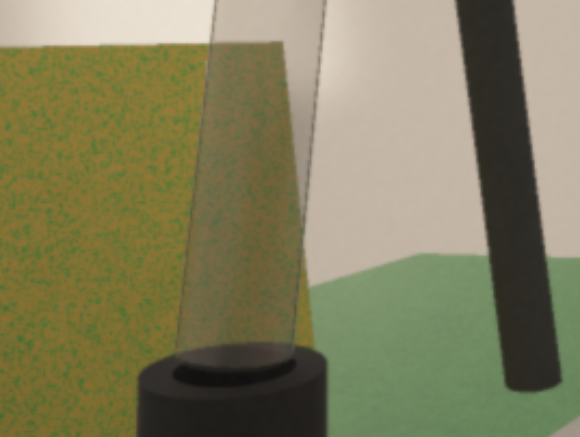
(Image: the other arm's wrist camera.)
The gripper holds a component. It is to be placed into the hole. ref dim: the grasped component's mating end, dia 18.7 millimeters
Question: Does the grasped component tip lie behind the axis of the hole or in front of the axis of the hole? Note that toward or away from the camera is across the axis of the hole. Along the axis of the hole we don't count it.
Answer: In front

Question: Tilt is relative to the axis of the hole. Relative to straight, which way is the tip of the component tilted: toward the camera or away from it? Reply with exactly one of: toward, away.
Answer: toward

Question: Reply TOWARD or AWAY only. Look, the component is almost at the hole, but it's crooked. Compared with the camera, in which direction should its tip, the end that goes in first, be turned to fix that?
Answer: AWAY

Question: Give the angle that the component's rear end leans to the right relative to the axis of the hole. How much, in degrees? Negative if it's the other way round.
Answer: 5

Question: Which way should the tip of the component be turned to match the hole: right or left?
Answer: Right
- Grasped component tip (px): (233, 358)
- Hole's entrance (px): (235, 367)
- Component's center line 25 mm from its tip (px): (250, 200)
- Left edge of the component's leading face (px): (179, 358)
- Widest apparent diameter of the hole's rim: 125 px
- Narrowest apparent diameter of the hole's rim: 36 px
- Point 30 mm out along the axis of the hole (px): (238, 183)
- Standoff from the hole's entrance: 2.5 mm
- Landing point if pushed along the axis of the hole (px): (233, 374)
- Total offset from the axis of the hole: 3.7 mm
